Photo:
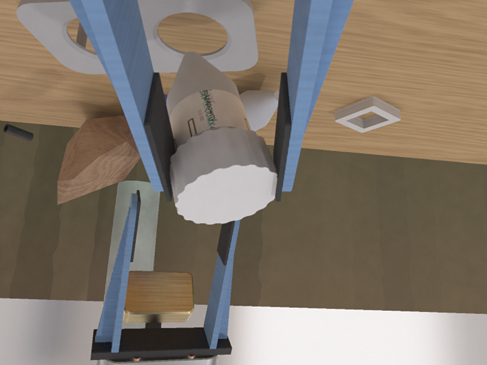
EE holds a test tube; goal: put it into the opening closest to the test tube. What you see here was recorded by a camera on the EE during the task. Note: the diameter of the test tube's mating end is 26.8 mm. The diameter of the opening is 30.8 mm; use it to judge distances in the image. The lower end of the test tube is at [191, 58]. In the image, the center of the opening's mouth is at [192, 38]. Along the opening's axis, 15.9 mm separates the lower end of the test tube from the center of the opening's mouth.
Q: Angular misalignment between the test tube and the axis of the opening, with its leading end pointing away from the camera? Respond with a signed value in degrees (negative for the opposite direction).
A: 20.3
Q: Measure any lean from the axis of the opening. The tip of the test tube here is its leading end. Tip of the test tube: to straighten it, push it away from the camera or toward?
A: Toward
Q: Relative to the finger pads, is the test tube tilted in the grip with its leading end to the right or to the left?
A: Left
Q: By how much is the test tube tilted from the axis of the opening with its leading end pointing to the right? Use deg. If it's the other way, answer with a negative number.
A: -13.0
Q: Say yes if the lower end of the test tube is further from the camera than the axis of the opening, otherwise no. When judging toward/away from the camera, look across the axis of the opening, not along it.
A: No
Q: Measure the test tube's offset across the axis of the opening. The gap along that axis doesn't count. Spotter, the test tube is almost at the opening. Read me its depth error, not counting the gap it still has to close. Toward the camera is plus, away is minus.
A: +10 mm
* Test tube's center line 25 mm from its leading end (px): [203, 102]
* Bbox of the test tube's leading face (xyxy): [183, 51, 199, 64]
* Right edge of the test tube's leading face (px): [199, 58]
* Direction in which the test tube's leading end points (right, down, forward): [-0.25, -0.81, 0.53]
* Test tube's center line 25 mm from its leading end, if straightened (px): [186, 115]
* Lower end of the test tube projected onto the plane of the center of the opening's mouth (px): [194, 24]
